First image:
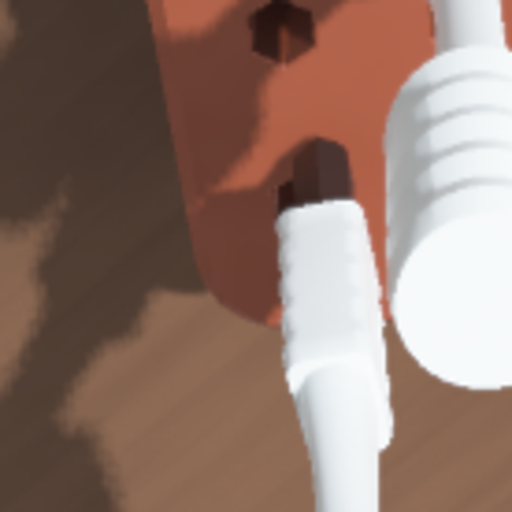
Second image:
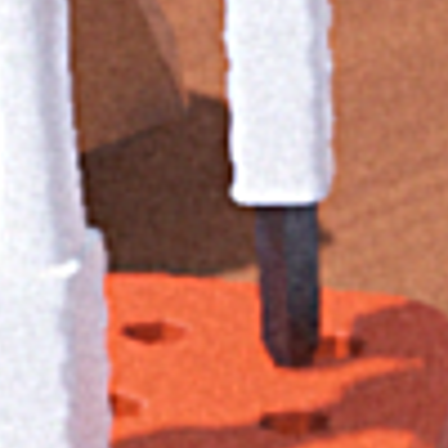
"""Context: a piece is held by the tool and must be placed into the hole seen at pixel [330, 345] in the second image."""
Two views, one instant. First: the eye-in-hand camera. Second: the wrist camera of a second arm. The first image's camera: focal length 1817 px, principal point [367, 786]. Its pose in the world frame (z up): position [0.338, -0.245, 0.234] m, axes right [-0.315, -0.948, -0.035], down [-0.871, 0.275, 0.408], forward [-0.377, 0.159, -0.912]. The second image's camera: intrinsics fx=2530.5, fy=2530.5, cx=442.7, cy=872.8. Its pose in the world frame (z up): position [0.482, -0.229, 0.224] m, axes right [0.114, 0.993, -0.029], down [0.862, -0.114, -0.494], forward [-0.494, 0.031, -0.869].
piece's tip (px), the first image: [321, 152]
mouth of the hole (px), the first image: [303, 205]
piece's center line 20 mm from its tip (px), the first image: [331, 284]
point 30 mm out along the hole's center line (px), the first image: [297, 400]
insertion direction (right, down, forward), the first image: [0.00, -0.79, 0.62]
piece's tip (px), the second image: [293, 363]
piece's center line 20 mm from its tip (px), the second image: [284, 141]
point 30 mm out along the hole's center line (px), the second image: [334, 15]
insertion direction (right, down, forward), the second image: [-0.04, 0.84, 0.54]
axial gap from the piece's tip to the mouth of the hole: 0.3 mm
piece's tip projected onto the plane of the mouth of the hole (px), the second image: [293, 366]
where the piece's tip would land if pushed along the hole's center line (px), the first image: [321, 151]
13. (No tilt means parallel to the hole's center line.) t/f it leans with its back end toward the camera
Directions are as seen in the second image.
false
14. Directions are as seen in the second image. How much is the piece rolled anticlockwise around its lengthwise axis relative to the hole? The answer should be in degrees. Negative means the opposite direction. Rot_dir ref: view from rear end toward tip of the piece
6
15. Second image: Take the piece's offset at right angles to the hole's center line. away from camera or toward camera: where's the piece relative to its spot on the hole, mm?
toward camera, 5.5 mm
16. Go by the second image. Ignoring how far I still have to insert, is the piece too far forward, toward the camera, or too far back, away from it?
It's too far forward.
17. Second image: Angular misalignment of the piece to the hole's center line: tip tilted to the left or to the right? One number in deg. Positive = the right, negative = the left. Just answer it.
3
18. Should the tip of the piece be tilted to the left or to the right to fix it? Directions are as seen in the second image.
The tip should be tilted to the left.
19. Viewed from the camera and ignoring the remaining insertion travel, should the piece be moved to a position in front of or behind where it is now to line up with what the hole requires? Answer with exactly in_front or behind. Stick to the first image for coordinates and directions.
behind
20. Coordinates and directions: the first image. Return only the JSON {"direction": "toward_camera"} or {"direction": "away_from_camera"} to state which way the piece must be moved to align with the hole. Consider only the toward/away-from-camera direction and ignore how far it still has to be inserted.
{"direction": "away_from_camera"}
